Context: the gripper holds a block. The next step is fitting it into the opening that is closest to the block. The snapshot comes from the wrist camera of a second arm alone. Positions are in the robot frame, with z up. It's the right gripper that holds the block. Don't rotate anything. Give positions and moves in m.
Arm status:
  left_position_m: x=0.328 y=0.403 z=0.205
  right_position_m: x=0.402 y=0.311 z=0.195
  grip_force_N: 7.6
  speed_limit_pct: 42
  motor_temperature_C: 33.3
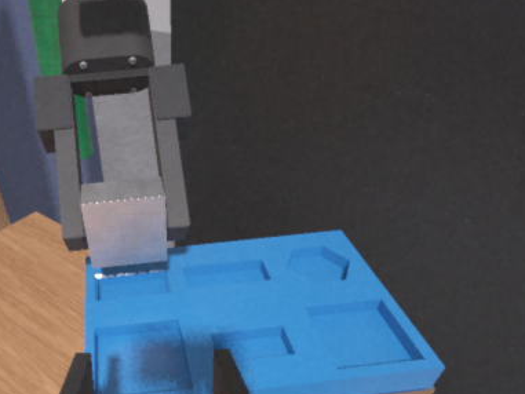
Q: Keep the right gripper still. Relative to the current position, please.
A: x=0.000 y=0.000 z=0.000
